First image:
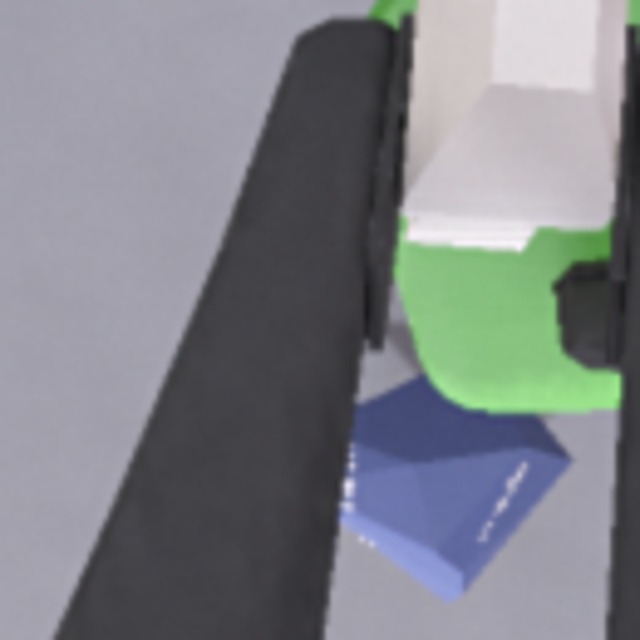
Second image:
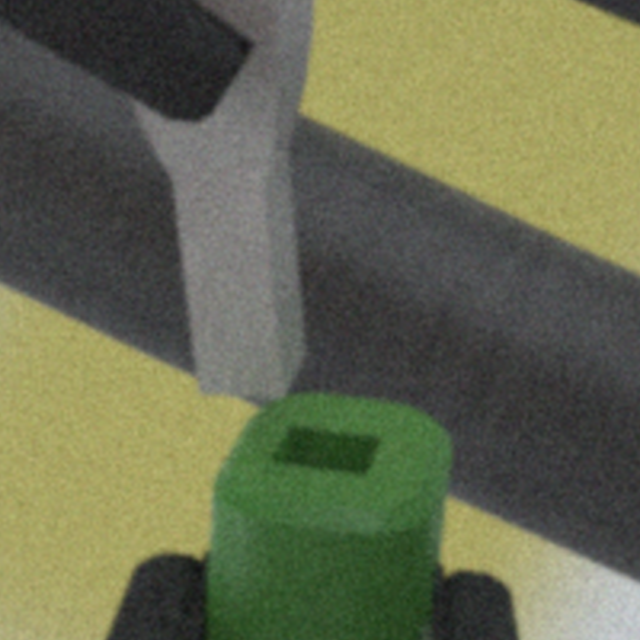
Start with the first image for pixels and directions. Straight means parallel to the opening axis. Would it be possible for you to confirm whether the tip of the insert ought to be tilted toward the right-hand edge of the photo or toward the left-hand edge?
It ought to be tilted toward the right-hand edge.
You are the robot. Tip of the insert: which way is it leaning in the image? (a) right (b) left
b
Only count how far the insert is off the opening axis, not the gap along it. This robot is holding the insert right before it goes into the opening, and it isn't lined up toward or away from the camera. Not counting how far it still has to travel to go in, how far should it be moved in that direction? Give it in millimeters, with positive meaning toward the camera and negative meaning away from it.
-6.7 mm
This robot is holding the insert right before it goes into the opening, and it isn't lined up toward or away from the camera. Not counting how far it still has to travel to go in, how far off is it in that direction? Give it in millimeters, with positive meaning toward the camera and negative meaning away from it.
+6.7 mm
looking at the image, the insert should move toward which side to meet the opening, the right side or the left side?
the right side
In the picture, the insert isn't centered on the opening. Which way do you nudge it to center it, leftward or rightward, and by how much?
Rightward, 6.2 mm
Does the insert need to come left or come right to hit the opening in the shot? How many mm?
Right, 6.2 mm
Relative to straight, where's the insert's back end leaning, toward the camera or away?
It's leaning toward the camera.
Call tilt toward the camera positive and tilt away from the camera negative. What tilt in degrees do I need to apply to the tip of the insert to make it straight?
+8°
